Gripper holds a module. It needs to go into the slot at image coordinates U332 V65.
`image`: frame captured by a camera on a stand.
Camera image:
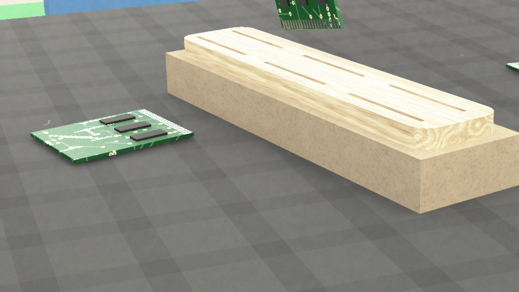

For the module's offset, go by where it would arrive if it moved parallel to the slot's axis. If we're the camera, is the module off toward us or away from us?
toward us
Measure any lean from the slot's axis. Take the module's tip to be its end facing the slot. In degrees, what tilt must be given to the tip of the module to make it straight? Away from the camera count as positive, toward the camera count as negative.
+4°
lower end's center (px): (312, 28)
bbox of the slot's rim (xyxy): [300, 54, 366, 76]
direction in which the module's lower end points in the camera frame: [0.26, 0.94, 0.24]
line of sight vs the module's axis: 81°
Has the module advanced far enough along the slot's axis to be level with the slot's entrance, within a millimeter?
no
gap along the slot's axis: 17.6 mm
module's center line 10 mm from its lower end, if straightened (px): (311, 4)
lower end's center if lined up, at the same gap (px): (331, 23)
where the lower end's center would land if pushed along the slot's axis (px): (312, 71)
